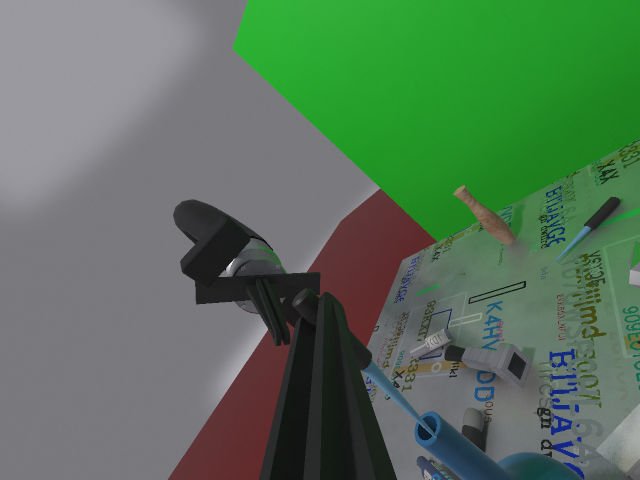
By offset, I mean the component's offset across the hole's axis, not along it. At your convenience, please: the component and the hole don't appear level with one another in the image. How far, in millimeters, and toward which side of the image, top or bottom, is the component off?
Toward the bottom, 0.6 mm

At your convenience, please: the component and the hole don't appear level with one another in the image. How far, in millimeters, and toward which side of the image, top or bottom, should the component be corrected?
Toward the top, 0.6 mm

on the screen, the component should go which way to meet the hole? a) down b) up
b

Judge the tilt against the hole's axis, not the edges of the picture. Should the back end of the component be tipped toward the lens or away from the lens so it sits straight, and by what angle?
Away from the lens, 2°

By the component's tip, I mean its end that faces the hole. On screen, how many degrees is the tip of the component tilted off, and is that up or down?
6°, down

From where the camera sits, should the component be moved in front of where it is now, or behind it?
behind
